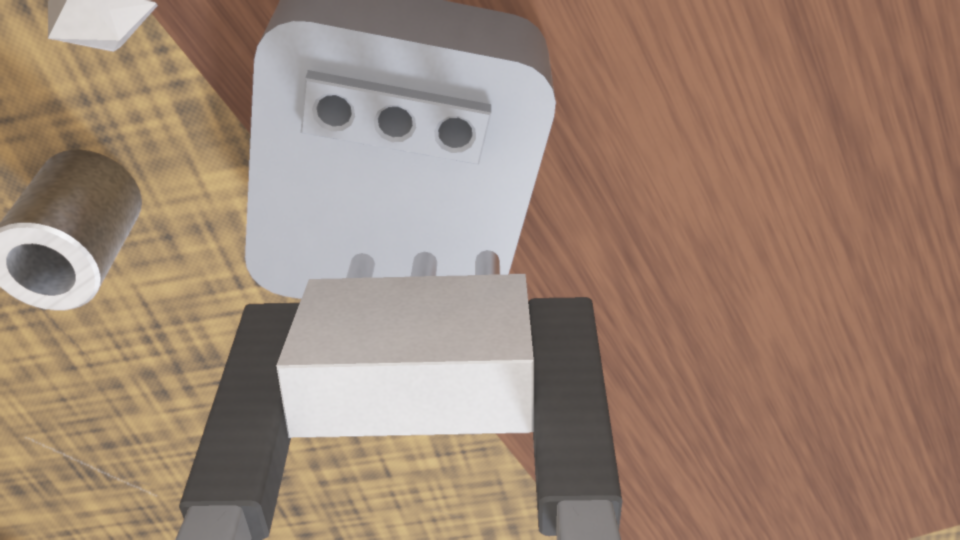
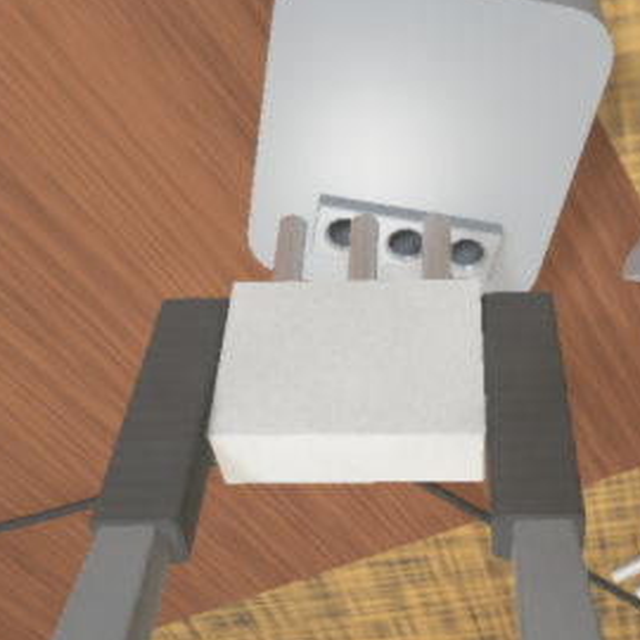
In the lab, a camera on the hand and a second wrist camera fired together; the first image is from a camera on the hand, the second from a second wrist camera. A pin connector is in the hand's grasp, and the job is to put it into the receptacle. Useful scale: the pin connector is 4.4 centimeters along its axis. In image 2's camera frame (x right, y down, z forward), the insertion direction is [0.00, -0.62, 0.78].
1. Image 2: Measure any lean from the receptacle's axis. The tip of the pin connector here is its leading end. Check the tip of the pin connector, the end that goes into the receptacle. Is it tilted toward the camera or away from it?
Toward the camera
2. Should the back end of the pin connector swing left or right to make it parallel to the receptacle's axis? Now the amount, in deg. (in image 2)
1 degree left
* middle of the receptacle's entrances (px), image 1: [394, 123]
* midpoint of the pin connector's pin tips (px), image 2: [365, 223]
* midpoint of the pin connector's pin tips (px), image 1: [425, 262]
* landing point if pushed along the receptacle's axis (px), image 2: [370, 160]
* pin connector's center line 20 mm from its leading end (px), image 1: [418, 315]
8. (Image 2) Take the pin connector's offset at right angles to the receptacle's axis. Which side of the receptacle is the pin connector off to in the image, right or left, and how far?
Left, 7.6 mm
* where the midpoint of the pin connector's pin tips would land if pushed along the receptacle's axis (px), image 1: [430, 206]
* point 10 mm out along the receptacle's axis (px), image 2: [404, 277]
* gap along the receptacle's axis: 19.3 mm
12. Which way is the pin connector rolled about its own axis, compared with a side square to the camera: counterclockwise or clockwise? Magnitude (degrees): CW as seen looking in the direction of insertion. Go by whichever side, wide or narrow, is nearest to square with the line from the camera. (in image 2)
7 degrees counterclockwise
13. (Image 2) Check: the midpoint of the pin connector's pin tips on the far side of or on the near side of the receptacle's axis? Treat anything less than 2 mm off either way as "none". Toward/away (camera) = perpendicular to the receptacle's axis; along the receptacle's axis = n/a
near side
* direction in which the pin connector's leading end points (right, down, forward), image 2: [0.01, -0.76, 0.65]
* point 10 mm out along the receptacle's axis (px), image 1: [390, 150]
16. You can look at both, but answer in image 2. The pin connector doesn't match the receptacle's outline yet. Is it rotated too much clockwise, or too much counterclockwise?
It's rotated too much counterclockwise.
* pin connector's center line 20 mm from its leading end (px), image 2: [359, 318]
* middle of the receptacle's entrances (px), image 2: [406, 245]
